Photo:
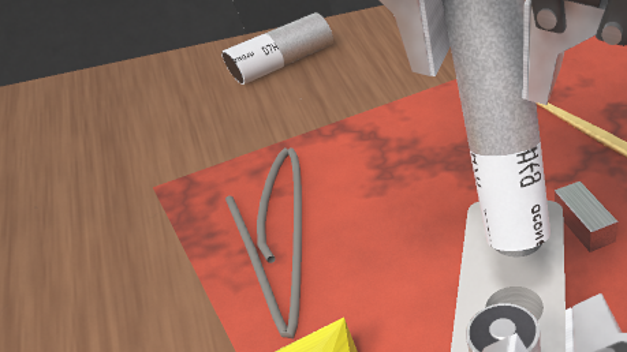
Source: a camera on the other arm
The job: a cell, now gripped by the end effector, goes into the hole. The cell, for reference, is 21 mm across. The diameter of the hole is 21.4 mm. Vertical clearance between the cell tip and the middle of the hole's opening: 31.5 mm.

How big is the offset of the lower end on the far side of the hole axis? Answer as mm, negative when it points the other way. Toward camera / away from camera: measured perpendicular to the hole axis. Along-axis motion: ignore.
3
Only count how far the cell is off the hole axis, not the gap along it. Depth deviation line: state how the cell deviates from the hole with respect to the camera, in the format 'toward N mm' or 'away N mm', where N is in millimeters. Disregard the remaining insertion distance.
away 3 mm
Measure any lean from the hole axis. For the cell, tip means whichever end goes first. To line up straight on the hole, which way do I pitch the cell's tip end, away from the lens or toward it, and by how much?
Away from the lens, 18°
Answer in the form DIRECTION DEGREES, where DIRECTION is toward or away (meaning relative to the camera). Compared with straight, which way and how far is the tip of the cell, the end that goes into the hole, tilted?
toward 18
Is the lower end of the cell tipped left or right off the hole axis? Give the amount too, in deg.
Right, 4°
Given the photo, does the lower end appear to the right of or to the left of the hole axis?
Right
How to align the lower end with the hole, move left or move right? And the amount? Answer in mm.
Left, 4 mm
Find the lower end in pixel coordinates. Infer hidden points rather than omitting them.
(518, 237)
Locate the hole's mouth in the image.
(514, 307)
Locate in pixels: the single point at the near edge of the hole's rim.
(516, 330)
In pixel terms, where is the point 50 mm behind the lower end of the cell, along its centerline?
(494, 70)
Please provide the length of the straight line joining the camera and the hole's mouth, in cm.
21.2 cm
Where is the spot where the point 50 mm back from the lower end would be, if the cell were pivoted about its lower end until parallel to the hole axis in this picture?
(508, 90)
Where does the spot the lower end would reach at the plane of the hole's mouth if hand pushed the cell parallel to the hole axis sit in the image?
(523, 300)
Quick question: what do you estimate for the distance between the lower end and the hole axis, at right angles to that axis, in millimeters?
5 mm
